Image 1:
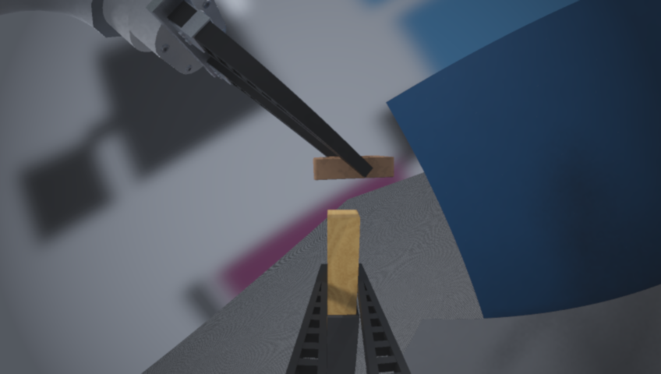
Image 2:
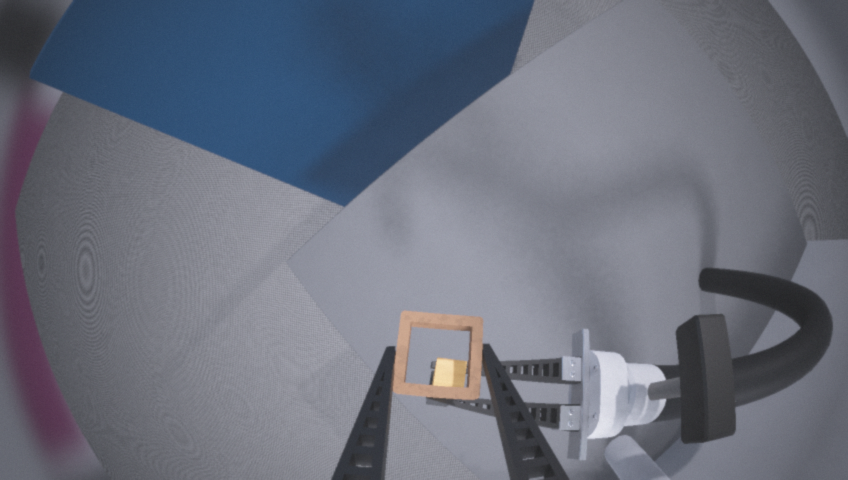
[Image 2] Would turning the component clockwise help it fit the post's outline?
Yes.
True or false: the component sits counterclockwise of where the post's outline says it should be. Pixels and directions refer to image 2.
True.
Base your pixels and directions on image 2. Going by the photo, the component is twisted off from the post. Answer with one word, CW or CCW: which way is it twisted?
CCW
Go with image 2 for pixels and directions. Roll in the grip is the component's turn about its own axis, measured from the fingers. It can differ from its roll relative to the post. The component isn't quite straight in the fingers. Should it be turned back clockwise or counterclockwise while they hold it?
It should be turned back counterclockwise, 6.5 degrees.
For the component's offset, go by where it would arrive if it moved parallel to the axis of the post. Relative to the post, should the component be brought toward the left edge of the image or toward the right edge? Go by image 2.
It should be brought toward the right edge.
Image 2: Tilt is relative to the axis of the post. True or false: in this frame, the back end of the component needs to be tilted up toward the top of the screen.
True
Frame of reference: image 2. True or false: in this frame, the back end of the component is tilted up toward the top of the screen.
False
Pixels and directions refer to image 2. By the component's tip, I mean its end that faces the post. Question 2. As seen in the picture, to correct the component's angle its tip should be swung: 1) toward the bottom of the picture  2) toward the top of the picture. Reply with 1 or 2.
1
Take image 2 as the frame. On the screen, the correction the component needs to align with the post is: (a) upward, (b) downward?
(b) downward
